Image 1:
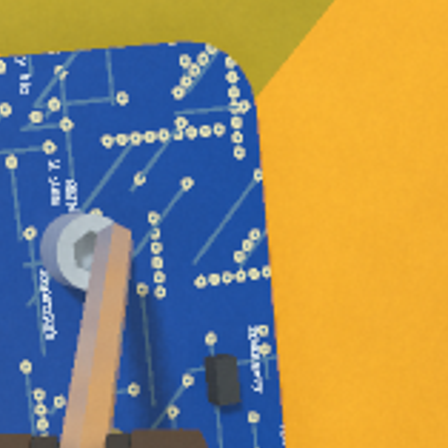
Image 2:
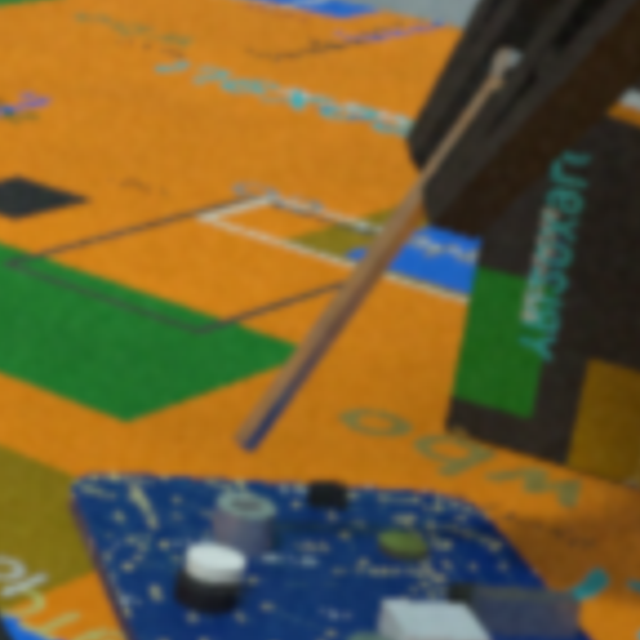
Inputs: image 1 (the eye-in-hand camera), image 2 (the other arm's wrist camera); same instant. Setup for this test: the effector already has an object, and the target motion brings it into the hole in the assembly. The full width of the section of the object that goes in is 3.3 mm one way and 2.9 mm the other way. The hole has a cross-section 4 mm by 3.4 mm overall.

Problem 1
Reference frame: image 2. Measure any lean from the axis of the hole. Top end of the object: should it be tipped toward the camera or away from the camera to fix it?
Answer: away
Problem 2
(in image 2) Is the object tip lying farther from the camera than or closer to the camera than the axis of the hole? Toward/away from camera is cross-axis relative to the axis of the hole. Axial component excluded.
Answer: Closer
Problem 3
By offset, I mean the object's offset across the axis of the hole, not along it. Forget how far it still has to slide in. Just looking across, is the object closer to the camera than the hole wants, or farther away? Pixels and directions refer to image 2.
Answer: closer
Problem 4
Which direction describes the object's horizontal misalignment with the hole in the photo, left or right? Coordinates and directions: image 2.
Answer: Left
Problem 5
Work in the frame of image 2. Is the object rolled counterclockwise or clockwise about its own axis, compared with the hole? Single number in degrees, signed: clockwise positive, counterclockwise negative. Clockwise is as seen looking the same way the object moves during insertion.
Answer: 0.8
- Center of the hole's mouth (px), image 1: (92, 252)
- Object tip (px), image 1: (115, 240)
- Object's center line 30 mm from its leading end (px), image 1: (94, 384)
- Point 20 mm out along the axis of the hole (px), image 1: (172, 265)
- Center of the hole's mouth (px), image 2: (246, 505)
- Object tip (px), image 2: (245, 442)
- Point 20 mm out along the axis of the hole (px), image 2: (272, 345)
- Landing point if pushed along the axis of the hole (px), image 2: (234, 506)
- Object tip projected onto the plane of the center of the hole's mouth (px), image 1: (85, 236)
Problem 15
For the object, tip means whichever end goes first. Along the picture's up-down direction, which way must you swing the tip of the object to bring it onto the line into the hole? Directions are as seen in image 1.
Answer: Downward
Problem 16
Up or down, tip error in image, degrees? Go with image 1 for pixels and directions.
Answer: Up 19.6°
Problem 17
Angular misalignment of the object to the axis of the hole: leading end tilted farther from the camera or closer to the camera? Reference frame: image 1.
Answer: Farther
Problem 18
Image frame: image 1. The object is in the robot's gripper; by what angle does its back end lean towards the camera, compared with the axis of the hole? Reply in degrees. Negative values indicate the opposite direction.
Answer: 19.4
